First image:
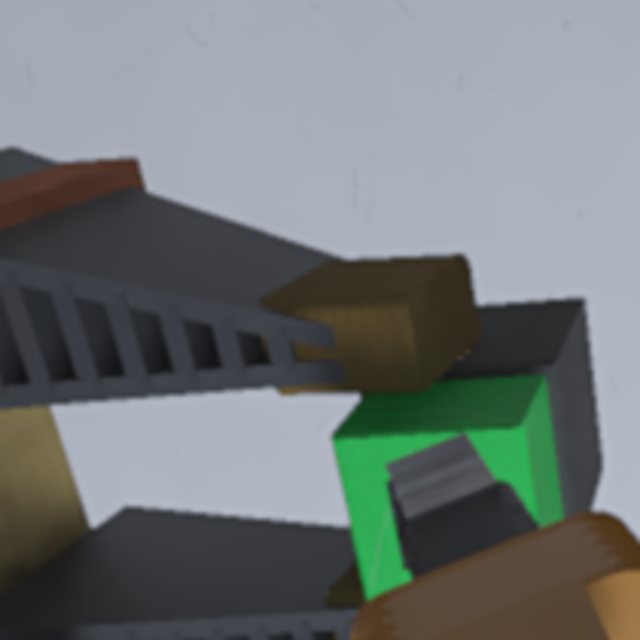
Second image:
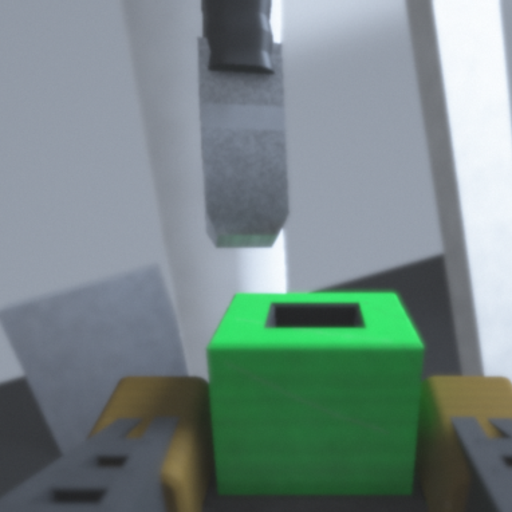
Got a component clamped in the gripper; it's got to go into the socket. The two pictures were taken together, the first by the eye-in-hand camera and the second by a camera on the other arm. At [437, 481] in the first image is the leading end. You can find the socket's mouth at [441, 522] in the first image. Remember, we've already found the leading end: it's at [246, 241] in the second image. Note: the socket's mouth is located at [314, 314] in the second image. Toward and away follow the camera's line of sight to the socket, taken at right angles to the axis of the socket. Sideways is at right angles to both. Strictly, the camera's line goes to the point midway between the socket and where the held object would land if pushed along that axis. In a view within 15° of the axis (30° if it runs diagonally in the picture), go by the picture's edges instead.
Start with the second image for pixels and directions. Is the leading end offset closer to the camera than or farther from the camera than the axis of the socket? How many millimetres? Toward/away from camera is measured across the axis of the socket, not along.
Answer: Farther, 2.8 mm
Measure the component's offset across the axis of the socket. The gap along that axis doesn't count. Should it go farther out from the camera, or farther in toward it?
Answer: Farther in toward the camera, 2.8 mm.
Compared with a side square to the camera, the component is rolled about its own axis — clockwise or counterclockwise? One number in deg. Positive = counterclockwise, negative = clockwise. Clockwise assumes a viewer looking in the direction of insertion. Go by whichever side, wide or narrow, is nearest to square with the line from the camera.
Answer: 5
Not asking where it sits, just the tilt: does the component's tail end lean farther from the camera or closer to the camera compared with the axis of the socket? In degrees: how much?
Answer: Farther, 21°
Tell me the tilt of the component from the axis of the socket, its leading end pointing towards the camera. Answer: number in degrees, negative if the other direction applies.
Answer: 21
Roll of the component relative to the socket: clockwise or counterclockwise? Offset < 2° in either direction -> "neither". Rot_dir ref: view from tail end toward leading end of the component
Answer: Counterclockwise
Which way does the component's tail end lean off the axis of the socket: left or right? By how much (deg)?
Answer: Left, 1°
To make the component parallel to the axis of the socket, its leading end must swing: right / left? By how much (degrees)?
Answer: Left, 1°
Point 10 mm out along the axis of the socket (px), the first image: [420, 564]
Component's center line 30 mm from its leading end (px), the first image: [496, 594]
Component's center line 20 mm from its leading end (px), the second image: [236, 42]
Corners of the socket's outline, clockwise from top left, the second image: [274, 303], [355, 303], [361, 327], [268, 327]
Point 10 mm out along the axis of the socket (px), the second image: [314, 215]
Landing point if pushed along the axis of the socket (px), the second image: [249, 308]
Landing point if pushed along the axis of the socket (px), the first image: [452, 454]
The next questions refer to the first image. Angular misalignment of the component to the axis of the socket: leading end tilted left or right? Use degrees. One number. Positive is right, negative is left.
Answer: -15
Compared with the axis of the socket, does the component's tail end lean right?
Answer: Yes
